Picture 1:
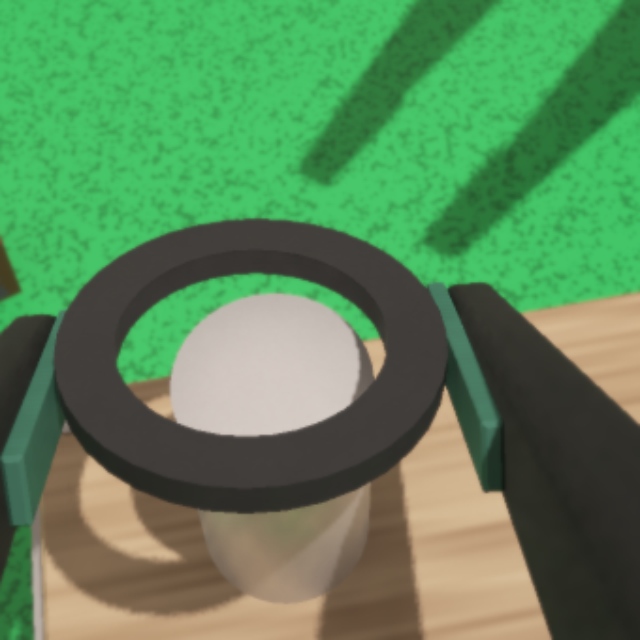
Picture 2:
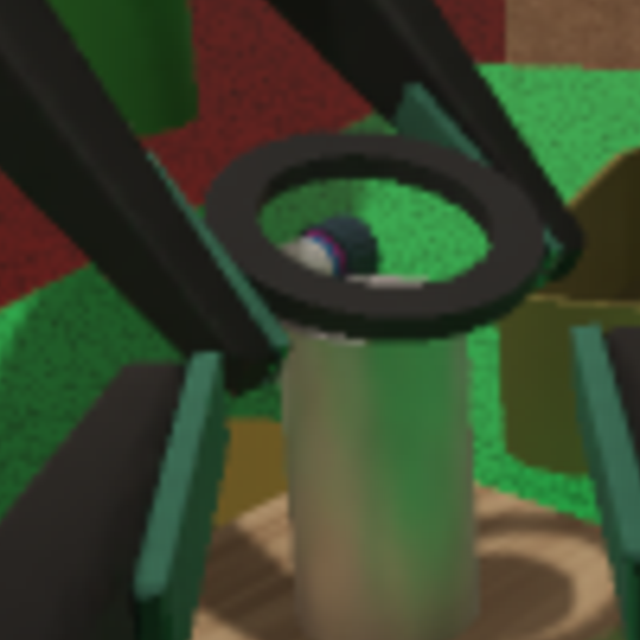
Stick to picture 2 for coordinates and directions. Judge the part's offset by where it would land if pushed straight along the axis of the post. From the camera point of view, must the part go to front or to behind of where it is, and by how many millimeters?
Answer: To front, 2.4 mm

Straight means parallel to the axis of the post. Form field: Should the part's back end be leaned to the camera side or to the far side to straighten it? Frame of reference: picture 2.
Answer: The back end should be leaned 15.8° to the far side.

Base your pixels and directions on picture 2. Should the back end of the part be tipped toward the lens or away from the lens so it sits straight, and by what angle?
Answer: Away from the lens, 15.8°

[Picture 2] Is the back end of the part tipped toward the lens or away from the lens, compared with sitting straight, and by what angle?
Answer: Toward the lens, 15.8°

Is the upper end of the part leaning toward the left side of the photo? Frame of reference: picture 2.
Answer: No

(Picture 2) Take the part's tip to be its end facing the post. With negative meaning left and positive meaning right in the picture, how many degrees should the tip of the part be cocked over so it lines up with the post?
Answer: 9.1°

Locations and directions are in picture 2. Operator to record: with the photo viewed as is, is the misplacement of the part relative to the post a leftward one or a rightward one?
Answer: Rightward

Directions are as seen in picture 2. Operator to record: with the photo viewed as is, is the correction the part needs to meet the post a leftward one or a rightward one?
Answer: Leftward
